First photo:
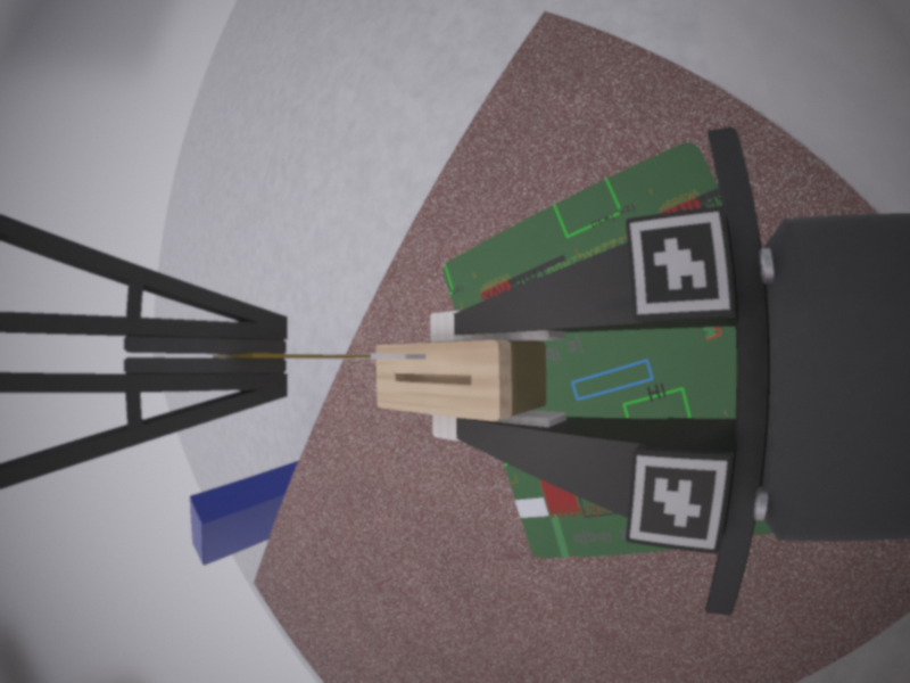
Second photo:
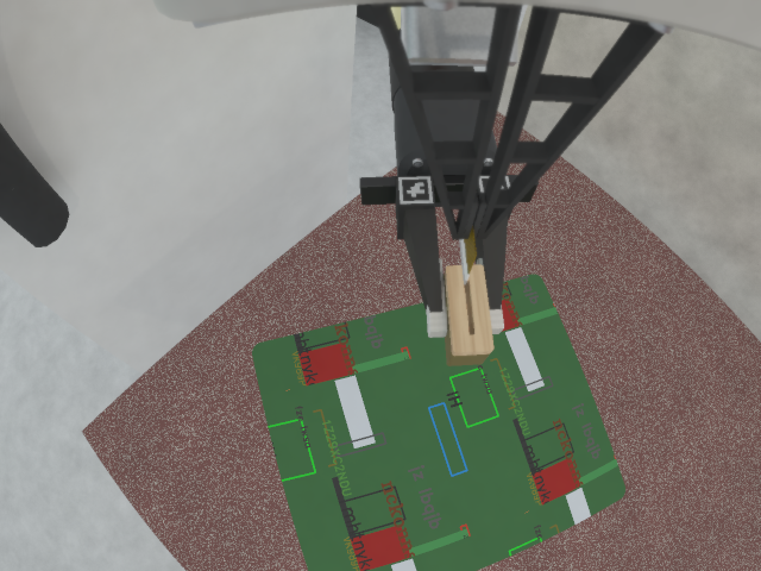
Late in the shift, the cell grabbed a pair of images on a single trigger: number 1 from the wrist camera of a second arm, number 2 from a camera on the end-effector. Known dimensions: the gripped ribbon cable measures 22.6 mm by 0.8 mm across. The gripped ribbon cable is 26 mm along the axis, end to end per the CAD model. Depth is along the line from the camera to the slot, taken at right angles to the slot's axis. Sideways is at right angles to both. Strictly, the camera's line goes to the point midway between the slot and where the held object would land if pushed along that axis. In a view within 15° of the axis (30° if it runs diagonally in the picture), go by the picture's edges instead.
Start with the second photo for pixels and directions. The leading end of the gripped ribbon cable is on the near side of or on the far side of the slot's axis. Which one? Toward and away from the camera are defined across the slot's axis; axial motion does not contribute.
far side

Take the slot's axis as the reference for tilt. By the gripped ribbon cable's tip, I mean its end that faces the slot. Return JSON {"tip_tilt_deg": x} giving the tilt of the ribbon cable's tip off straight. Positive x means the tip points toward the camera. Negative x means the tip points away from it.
{"tip_tilt_deg": -4}

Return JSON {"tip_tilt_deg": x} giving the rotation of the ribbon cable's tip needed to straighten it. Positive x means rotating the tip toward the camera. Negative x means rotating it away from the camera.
{"tip_tilt_deg": 4}

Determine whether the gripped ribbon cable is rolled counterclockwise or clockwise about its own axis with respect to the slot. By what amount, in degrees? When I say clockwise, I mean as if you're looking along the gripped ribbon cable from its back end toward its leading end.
0°
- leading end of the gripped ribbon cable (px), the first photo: [381, 357]
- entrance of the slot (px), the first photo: [429, 378]
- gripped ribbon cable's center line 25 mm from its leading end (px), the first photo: [237, 356]
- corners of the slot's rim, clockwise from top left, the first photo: [394, 373], [470, 375], [470, 385], [394, 381]
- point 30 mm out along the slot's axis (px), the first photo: [318, 388]
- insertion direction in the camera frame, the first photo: [0.62, 0.00, 0.79]
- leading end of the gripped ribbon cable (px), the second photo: [461, 256]
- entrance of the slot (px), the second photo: [469, 306]
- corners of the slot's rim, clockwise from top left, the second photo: [463, 280], [468, 280], [474, 334], [469, 334]
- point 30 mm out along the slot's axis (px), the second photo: [482, 275]
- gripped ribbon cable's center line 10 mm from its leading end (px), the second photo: [465, 244]
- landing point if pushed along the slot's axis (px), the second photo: [453, 283]
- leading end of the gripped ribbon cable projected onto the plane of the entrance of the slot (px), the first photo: [466, 354]
